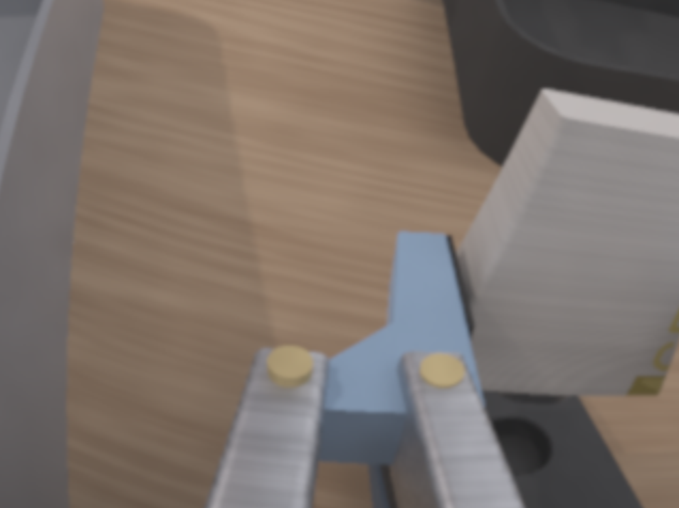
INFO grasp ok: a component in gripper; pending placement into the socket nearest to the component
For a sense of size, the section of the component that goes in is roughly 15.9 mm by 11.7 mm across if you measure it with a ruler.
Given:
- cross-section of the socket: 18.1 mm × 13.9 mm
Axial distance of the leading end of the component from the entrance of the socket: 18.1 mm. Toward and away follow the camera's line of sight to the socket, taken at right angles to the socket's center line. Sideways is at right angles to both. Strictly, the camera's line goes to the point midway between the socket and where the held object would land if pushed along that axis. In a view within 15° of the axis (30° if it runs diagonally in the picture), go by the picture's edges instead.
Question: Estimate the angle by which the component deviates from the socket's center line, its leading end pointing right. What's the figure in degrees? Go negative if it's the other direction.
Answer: -3.3
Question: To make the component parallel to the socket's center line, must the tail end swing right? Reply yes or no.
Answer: No
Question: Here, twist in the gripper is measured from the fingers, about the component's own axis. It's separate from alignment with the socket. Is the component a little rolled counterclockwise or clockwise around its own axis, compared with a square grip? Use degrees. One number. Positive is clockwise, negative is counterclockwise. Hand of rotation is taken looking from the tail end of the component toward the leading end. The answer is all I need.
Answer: 3.7
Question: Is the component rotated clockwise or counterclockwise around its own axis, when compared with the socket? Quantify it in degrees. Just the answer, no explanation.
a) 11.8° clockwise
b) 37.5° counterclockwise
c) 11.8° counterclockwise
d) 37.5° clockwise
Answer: a
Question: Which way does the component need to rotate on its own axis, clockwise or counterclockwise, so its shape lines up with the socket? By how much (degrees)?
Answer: Counterclockwise, 11.8°
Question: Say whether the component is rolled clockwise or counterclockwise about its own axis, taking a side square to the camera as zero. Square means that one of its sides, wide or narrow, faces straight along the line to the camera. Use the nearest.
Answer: Counterclockwise
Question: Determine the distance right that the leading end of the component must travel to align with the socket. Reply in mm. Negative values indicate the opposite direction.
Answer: 1
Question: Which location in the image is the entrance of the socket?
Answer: (505, 445)
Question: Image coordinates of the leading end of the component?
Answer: (529, 380)
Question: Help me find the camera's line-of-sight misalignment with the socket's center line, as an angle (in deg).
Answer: 41.1°
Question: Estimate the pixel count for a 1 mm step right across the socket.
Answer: 5.2
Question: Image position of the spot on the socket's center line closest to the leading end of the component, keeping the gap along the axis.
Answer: (535, 381)
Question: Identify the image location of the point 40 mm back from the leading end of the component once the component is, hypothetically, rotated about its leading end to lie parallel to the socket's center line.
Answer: (603, 169)
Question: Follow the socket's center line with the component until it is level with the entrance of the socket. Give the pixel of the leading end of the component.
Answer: (501, 444)
